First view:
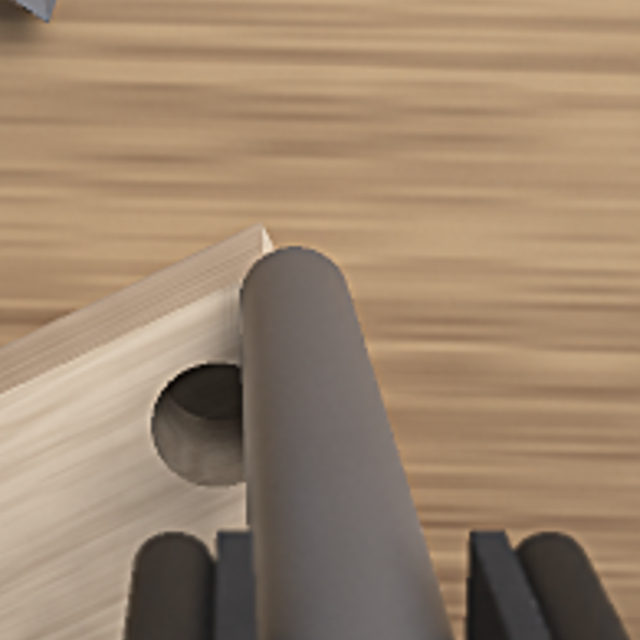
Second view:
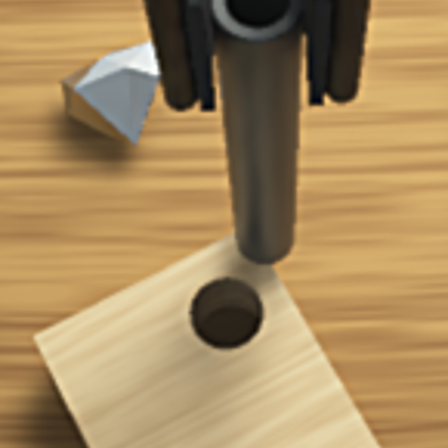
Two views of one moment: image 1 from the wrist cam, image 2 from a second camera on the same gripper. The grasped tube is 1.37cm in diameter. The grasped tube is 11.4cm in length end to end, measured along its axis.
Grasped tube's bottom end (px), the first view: (294, 300)
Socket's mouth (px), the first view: (217, 425)
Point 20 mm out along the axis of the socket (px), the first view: (215, 480)
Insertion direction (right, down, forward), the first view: [0.00, -0.28, 0.96]
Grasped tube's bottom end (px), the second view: (265, 236)
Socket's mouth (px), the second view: (226, 313)
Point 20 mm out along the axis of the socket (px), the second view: (222, 291)
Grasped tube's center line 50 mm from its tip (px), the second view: (262, 158)
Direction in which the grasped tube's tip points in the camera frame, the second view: [-0.01, 0.49, 0.87]
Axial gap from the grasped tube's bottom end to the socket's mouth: 0.002 m
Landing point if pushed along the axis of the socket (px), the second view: (265, 239)
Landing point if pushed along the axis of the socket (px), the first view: (293, 296)
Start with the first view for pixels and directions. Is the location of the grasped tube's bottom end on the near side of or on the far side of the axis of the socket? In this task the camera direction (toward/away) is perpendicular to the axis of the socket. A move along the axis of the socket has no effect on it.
Near side
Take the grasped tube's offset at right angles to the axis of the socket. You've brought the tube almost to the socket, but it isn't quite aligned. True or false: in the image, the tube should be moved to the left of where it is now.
True
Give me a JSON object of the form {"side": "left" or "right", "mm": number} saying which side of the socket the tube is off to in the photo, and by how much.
{"side": "right", "mm": 10}
